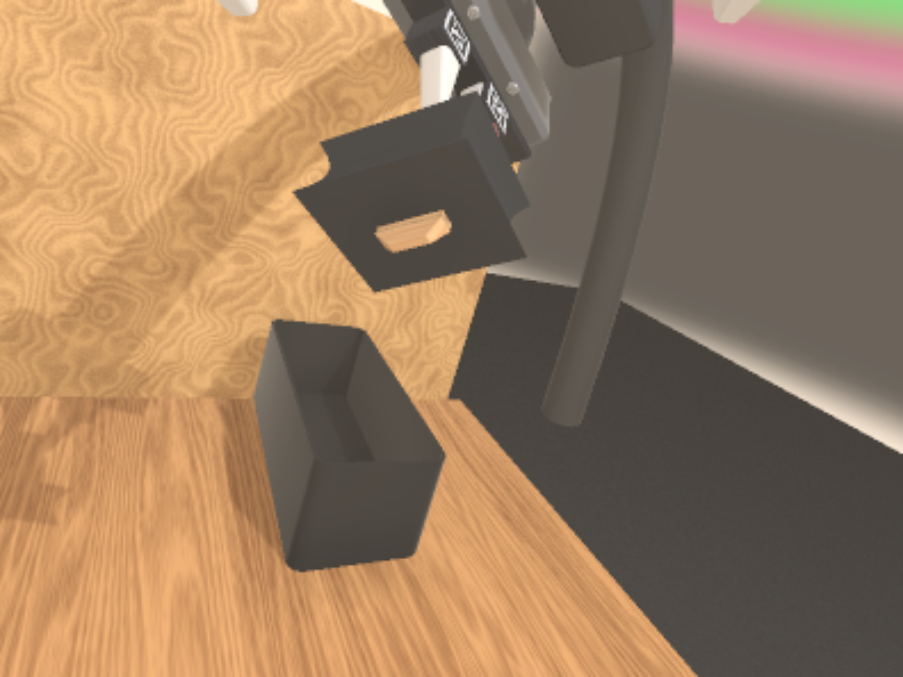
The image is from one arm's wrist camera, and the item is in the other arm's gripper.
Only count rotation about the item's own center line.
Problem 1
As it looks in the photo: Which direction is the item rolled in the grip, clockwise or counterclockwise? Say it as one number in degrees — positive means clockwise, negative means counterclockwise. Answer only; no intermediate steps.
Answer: 5
